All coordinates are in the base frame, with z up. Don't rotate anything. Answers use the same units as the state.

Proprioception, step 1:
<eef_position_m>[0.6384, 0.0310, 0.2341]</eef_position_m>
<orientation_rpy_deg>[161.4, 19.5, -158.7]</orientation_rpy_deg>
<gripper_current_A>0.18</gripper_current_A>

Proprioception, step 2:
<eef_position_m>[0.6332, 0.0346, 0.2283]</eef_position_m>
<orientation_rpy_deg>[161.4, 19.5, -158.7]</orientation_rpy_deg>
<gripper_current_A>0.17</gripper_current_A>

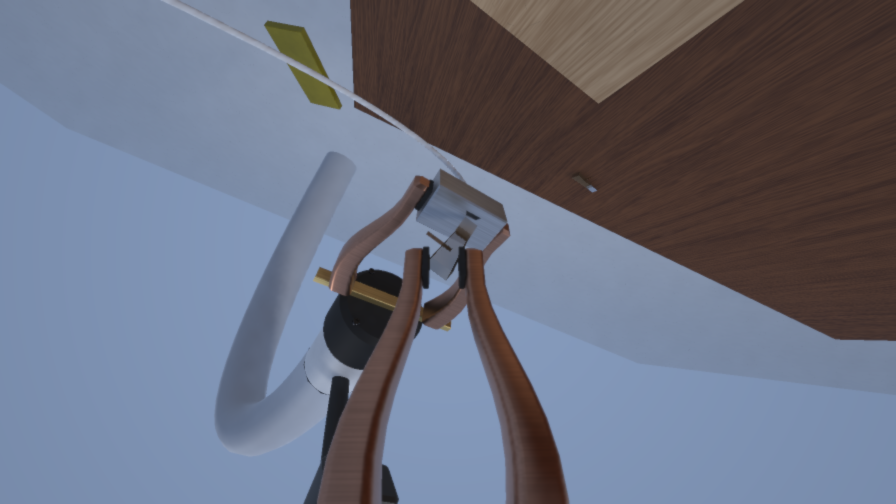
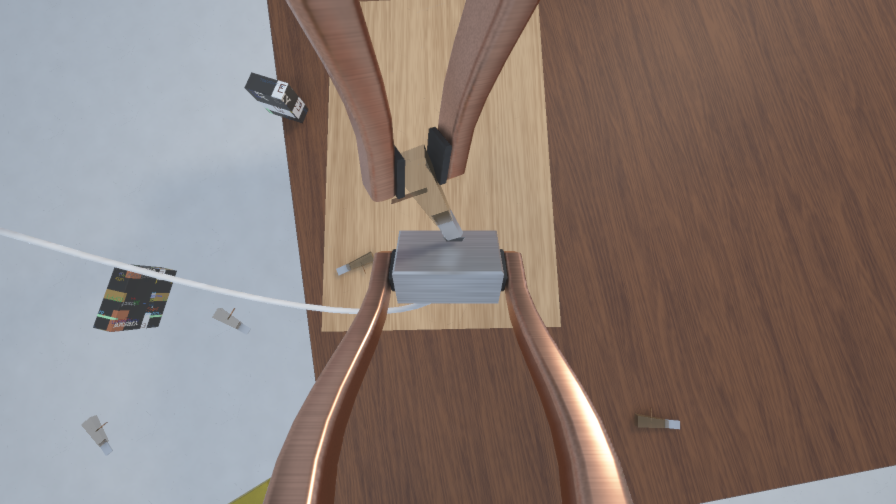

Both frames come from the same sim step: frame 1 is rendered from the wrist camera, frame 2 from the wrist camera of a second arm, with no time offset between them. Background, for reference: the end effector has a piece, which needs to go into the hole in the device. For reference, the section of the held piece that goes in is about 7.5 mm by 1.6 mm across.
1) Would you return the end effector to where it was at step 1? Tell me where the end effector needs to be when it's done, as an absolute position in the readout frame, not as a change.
[0.6384, 0.0310, 0.2341]
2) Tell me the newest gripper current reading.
0.17 A
